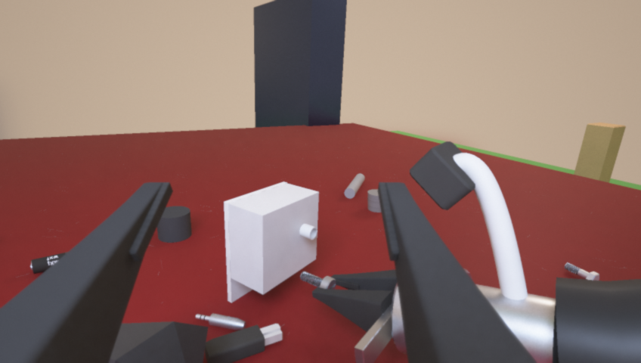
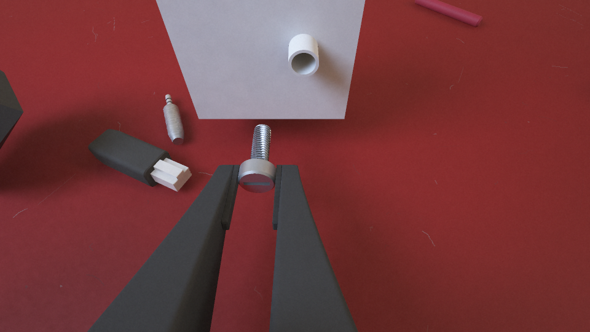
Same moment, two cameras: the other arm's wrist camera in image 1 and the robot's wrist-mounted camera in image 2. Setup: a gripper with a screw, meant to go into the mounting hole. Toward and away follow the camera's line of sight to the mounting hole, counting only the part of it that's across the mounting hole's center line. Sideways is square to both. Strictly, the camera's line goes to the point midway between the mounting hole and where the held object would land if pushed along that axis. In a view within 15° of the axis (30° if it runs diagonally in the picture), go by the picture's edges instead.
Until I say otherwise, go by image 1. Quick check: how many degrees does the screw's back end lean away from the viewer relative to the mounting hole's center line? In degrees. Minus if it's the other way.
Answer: -1

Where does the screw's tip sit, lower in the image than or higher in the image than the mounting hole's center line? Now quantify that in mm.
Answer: 37.0 mm lower

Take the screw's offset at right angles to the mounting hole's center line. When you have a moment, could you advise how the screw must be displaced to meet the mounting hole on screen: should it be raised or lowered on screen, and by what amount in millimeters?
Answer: Raised, 37.0 mm
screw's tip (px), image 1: [302, 275]
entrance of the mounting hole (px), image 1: [313, 233]
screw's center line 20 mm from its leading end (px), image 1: [321, 283]
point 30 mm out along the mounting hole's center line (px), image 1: [342, 243]
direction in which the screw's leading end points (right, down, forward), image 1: [-0.81, -0.19, 0.55]
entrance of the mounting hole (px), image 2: [303, 64]
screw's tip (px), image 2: [262, 130]
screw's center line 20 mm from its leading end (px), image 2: [258, 163]
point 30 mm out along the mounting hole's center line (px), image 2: [305, 119]
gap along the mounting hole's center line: 3.3 mm
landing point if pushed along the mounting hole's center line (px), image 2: [263, 124]
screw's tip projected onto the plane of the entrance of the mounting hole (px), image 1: [299, 274]

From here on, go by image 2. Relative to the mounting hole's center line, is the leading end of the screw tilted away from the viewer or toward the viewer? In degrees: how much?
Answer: 1 degree away
